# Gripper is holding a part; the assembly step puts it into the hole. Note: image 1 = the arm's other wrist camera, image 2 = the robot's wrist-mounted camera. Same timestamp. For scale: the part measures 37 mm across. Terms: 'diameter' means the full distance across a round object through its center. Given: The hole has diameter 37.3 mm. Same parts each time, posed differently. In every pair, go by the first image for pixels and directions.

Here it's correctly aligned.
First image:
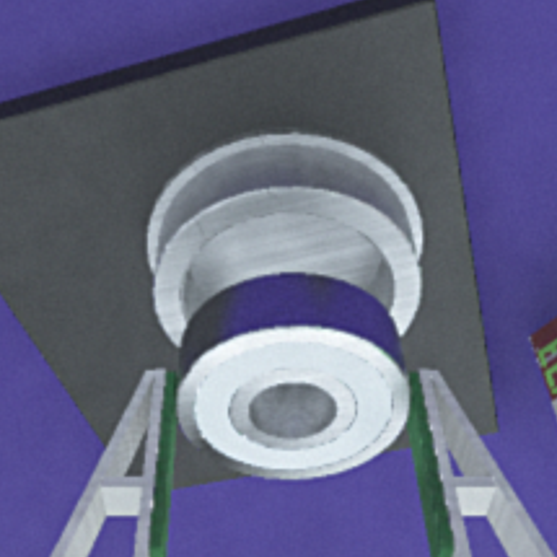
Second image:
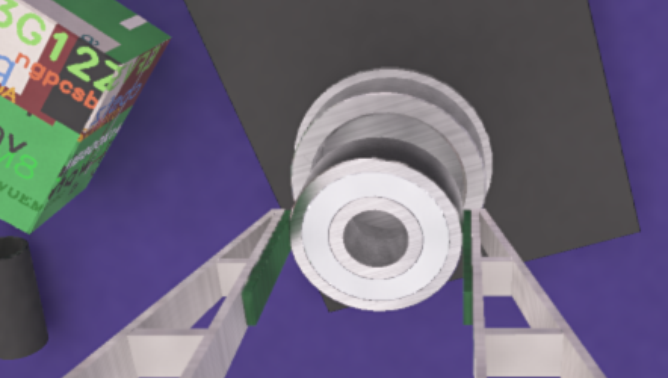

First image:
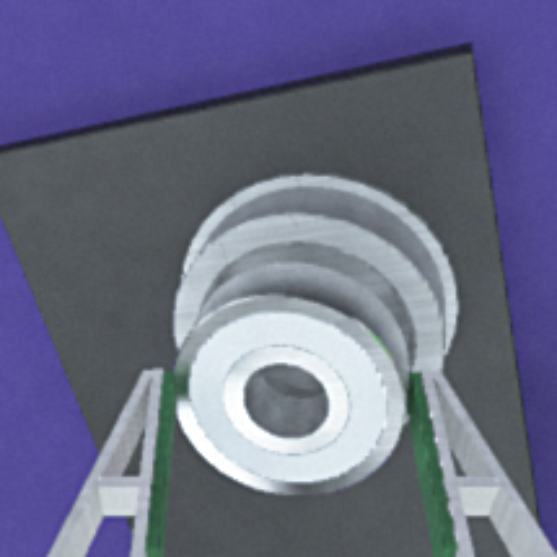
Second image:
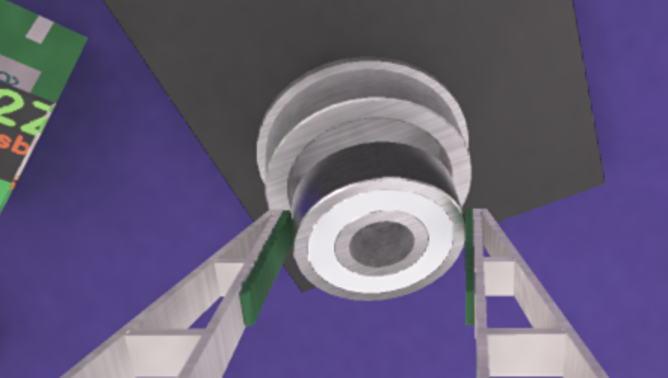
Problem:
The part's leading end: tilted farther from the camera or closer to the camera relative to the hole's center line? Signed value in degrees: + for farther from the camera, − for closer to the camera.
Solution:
3
